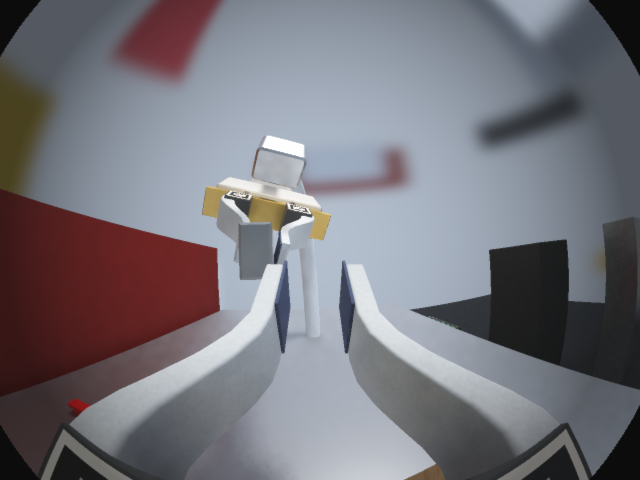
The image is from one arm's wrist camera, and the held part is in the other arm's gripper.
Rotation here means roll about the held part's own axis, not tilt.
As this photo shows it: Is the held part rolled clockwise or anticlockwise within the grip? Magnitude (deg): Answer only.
13° anticlockwise
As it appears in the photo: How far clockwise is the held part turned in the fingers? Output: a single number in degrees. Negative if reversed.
-13
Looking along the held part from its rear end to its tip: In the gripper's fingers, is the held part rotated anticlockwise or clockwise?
Clockwise
